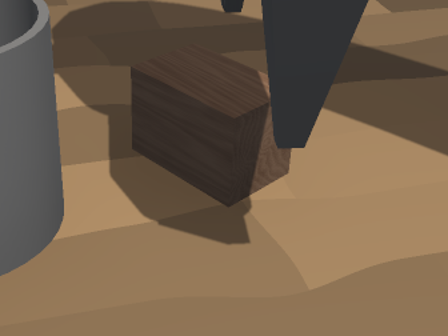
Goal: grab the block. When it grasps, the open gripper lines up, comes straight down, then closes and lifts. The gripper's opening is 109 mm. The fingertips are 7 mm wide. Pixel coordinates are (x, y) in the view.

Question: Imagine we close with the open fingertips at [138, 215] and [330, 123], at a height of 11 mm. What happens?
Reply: It's held firmly, and lifts cleanly.
